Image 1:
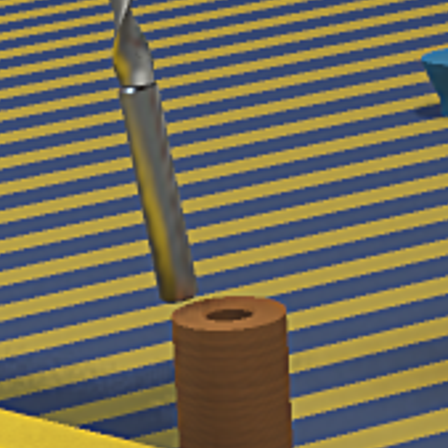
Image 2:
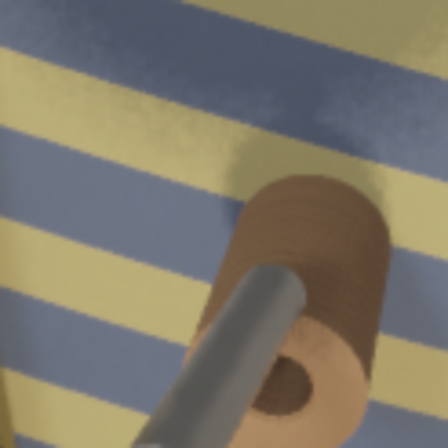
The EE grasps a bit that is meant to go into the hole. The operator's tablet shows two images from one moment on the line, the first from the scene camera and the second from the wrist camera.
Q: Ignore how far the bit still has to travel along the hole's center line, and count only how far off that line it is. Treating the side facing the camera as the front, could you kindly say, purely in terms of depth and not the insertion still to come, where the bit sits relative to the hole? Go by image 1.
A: Behind it
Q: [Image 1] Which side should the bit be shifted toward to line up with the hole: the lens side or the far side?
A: the lens side
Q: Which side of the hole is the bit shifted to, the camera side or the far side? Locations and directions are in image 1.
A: The far side, 9.6 mm.
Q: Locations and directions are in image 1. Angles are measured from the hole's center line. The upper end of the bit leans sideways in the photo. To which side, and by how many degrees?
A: Left, 8°
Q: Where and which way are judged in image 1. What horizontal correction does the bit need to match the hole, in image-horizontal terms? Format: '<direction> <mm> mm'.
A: right 8.9 mm
